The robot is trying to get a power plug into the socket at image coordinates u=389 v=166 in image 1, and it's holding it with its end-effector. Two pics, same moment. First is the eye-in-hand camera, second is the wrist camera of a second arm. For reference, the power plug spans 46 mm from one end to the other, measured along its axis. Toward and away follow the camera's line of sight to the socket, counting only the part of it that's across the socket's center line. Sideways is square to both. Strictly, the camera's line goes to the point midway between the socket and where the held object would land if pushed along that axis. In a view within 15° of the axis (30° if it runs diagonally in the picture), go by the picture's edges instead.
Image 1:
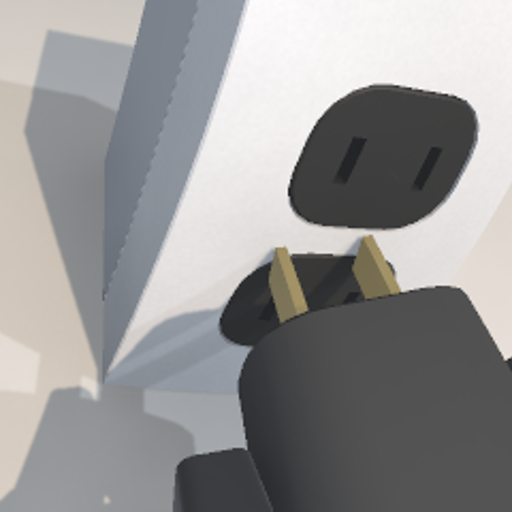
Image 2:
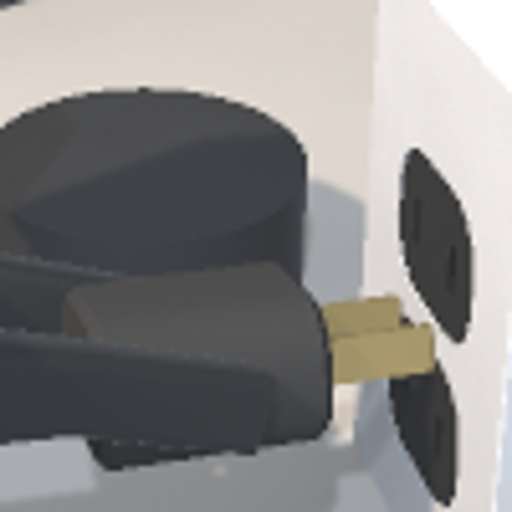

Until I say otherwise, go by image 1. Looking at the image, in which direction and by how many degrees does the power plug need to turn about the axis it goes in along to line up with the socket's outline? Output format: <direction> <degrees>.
clockwise 13.9

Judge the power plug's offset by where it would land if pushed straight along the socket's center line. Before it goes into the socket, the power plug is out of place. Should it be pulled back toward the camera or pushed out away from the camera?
Pulled back

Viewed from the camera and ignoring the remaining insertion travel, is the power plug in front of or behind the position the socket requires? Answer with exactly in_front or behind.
behind

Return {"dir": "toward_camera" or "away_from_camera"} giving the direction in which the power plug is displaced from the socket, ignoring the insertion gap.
{"dir": "away_from_camera"}

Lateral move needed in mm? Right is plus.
13.8 mm

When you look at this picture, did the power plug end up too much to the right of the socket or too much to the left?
left
